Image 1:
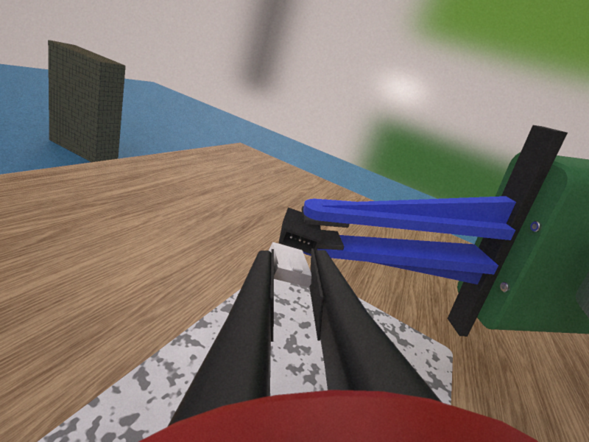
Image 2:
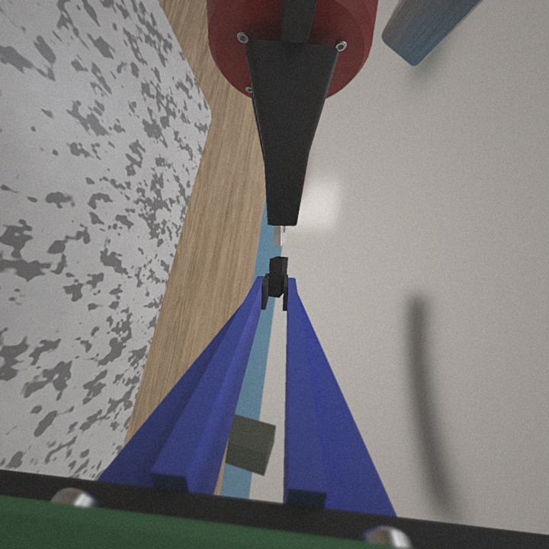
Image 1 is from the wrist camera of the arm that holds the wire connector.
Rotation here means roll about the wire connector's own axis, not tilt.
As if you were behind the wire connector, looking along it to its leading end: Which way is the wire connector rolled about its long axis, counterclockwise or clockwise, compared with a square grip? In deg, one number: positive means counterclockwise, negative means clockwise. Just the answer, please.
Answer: -23
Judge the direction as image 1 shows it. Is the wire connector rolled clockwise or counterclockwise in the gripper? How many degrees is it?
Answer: 23 deg clockwise
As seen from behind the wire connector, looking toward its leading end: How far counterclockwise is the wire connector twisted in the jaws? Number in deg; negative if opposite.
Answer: -23
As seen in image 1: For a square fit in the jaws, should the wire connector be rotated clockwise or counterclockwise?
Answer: Counterclockwise
